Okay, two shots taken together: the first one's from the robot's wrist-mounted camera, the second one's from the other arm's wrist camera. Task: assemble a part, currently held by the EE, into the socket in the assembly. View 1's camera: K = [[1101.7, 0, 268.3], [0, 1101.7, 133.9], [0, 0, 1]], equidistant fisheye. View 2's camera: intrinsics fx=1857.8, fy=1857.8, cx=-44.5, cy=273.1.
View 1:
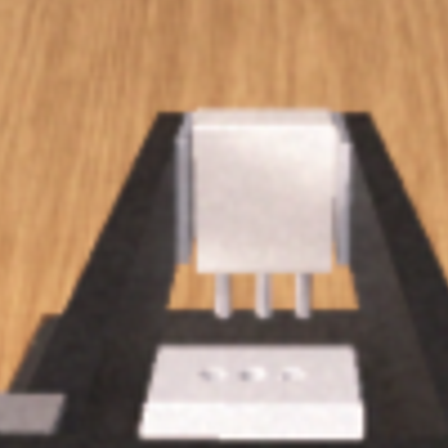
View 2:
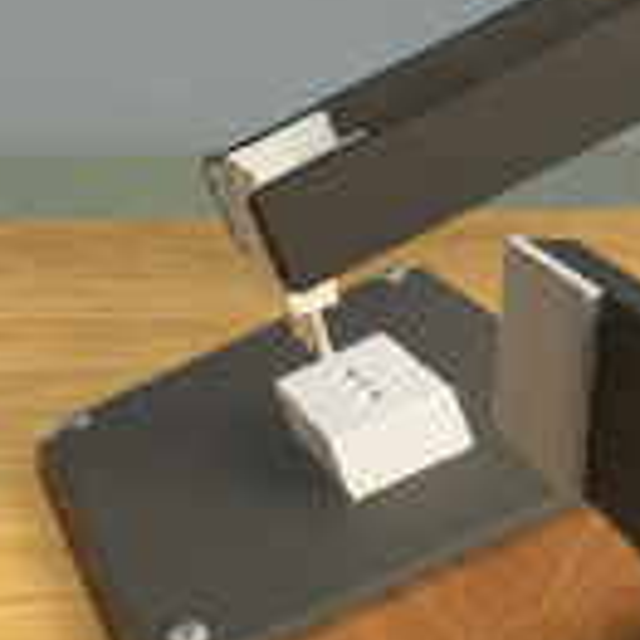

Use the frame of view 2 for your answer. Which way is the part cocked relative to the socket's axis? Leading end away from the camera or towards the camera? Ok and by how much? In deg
1 deg towards

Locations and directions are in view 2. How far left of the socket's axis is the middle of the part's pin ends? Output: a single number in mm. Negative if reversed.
3.4

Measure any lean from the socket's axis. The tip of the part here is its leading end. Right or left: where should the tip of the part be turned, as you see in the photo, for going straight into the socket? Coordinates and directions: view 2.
right
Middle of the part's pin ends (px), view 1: (263, 313)
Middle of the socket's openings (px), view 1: (252, 374)
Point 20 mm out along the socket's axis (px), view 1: (252, 226)
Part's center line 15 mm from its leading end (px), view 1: (263, 206)
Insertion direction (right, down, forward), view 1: [0.00, 0.97, 0.25]
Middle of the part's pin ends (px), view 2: (312, 345)
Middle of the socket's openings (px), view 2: (357, 384)
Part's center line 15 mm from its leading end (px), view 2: (283, 241)
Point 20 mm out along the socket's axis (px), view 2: (302, 252)
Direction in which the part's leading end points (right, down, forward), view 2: [0.30, 0.92, 0.26]
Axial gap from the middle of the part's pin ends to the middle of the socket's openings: 7.1 mm
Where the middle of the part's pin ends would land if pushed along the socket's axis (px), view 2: (332, 392)
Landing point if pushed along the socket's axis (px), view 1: (263, 363)

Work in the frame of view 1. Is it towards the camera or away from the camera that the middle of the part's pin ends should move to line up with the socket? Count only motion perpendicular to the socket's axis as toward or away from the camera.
Towards

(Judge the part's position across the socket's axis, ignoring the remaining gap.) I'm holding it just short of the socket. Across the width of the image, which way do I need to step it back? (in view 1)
To the left.

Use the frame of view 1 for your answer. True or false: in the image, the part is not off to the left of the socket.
True
